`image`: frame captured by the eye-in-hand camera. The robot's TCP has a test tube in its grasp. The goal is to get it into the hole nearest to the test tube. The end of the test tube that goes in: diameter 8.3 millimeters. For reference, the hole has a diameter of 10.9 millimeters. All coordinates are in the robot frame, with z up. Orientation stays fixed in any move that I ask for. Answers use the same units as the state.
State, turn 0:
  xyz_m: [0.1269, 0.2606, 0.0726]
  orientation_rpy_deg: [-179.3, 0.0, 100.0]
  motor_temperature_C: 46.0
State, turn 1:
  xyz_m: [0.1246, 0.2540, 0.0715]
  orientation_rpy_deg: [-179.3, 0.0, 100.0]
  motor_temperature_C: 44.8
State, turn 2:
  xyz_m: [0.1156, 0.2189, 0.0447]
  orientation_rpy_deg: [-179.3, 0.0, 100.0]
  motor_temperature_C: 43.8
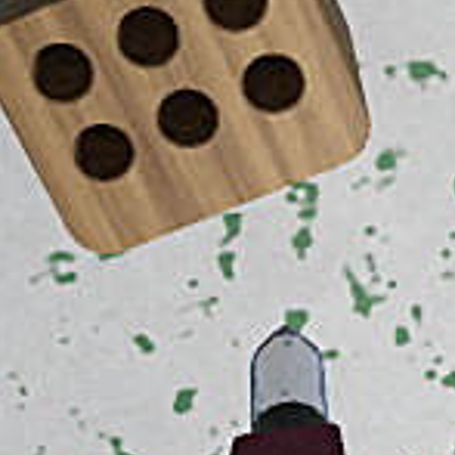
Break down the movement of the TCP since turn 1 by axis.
[-0.0090, -0.0351, -0.0268]
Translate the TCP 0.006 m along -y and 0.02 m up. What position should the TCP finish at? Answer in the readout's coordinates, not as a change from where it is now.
[0.1156, 0.2129, 0.0647]
